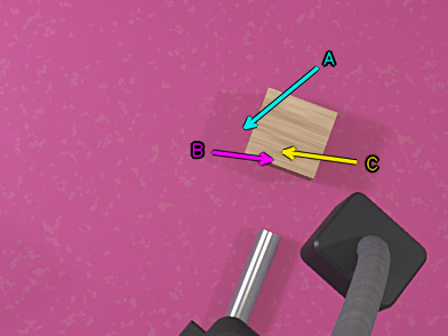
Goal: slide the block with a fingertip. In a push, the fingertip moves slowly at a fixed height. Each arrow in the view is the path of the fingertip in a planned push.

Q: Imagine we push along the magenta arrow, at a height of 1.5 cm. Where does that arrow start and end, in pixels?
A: From [213, 152] to [270, 160]

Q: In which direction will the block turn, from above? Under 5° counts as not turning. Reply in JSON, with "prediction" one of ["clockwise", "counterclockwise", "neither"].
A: {"prediction": "counterclockwise"}
